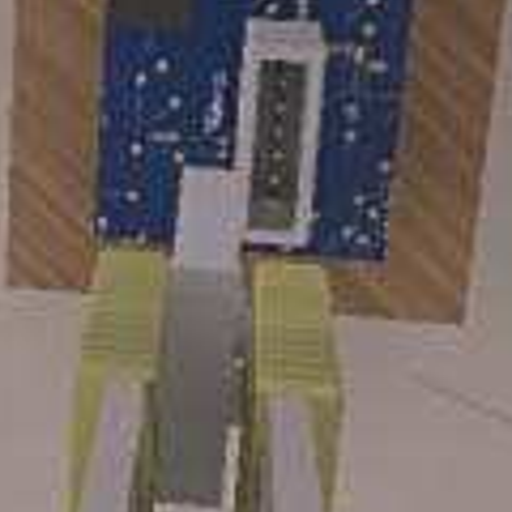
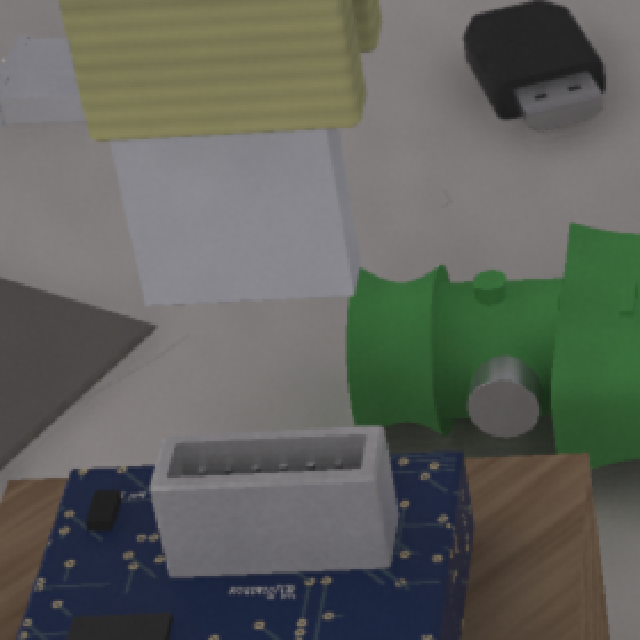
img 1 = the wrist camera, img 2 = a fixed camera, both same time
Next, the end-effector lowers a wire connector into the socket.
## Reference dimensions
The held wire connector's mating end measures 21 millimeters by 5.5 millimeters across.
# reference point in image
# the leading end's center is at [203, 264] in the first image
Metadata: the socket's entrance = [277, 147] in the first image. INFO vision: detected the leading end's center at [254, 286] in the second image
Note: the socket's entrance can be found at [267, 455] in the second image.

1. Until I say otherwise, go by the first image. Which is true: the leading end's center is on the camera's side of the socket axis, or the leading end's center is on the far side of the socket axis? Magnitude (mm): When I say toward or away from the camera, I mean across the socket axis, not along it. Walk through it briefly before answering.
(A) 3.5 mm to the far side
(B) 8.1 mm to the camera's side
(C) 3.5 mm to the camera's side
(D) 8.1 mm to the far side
The first image: leading end at [203, 264], socket at [277, 147]
The second image: leading end at [254, 286], socket at [267, 455]
Let g be the gap along the axis, d the offset away from the first image's camera, and s the offset to the right in the first image
s ≈ -8.1 mm
In the first image it looks 11.5 mm out along the axis: 0.31 g + 0.95 d + 0.07 s = 11.5
In the second image it looks 16.7 mm out along the axis: 0.78 g - 0.12 d + 0.61 s = 16.7
Solving: g = 28.3 mm, d = 3.5 mm
=> A
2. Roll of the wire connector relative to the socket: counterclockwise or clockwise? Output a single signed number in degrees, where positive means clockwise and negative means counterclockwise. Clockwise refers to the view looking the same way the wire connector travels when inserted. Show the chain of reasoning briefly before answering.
Across its leading end, its midline runs from [176, 261] to [230, 266]
Matched to the socket, that would run from [176, 261] to [230, 266]
So it's rolled about 0°
=> 0
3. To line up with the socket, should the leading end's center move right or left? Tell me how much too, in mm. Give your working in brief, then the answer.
Leading end at [203, 264], socket at [277, 147]
Gap along the axis ≈ 28.2 mm
Pushed straight in, it lands at [208, 176]
Its miss has a component of 68.8 px left
Scale that way ≈ 8.52 px/mm
Offset = 68.8 / 8.52 = 8.1 mm
=> 8.1 mm right
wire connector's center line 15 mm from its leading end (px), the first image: [200, 323]
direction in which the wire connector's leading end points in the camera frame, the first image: [0.15, -0.31, 0.94]
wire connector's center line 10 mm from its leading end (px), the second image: [238, 204]
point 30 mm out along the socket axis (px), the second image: [222, 229]
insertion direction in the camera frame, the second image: [0.08, 0.86, 0.50]
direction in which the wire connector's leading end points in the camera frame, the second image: [0.08, 0.86, 0.50]
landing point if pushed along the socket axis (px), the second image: [295, 501]
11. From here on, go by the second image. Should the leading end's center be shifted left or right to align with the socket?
left
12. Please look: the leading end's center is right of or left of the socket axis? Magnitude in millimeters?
2.0 mm right
